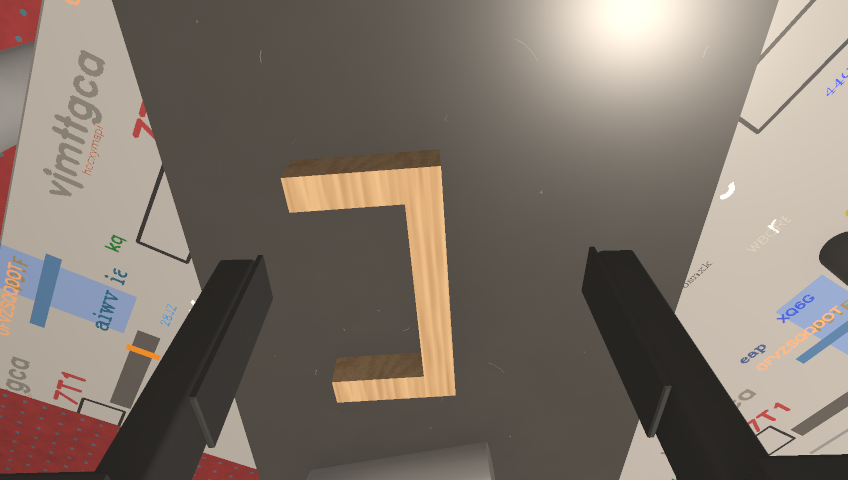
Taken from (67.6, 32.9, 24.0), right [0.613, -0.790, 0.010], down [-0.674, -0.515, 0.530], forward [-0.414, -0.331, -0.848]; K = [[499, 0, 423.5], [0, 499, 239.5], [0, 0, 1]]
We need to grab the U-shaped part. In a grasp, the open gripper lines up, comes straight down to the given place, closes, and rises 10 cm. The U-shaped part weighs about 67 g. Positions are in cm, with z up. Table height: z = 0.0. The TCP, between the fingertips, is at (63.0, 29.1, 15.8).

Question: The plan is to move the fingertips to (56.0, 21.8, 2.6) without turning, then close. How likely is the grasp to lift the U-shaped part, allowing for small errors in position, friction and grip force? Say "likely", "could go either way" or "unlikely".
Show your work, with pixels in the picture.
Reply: Open fingertips: (390, 283) and (509, 280)
Their height above the table: 2.6 cm
Way in: clear.
Between the pads: nothing. They close 0.4 cm short of it.
Answer: unlikely
